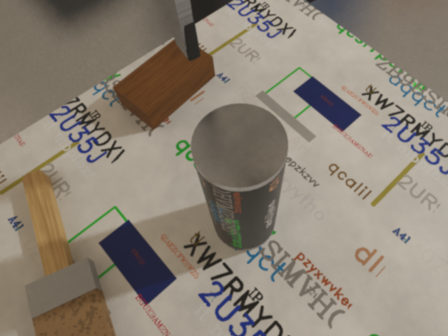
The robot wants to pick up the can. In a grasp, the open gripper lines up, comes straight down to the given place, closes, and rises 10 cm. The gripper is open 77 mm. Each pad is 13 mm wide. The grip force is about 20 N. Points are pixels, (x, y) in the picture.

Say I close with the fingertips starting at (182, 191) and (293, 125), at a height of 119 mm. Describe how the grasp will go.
It's held firmly, and lifts cleanly.
